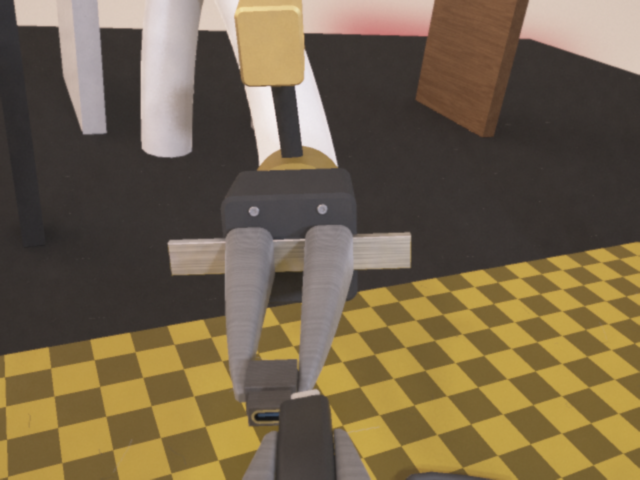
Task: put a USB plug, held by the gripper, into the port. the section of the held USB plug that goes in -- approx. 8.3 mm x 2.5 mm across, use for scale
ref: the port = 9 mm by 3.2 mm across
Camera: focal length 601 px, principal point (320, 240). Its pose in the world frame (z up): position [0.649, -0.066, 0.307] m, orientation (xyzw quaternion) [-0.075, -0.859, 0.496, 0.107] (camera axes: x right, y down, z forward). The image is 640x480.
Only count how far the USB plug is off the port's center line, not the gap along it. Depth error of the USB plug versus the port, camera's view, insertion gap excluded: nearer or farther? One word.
nearer

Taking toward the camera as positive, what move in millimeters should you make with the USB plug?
-8 mm

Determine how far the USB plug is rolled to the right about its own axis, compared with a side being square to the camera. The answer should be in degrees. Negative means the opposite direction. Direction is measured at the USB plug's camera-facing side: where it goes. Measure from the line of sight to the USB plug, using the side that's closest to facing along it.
-10.9

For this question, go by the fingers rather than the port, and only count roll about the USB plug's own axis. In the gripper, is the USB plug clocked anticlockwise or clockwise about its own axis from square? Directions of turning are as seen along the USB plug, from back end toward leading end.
anticlockwise

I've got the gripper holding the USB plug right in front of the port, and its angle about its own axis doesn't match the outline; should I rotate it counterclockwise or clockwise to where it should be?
Rotate it 9.3° clockwise.

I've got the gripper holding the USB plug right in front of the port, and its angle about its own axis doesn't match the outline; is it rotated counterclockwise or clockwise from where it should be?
It's rotated 9.3° counterclockwise from where it should be.

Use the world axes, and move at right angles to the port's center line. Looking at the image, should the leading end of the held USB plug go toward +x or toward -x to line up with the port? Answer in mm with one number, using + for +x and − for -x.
10

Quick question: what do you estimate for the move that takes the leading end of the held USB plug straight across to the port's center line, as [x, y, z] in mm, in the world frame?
[9.7, -0.8, -8.7]

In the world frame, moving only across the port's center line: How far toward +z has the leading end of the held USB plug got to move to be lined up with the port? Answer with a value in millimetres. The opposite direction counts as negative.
-9

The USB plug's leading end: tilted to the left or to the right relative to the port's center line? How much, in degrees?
left, 0.9 deg

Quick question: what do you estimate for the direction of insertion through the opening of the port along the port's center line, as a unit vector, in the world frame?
[-0.24, -0.96, -0.18]
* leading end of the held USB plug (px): (305, 394)
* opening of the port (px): (269, 416)
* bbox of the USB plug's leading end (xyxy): [290, 389, 319, 400]
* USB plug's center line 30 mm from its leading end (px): (306, 465)
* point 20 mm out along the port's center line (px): (264, 463)
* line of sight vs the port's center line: 35.5 deg
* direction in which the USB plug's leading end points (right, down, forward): [-0.03, -0.32, 0.95]

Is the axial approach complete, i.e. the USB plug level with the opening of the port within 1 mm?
yes
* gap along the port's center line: 1 mm
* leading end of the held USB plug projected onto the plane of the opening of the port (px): (305, 393)
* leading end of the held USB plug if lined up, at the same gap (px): (269, 417)
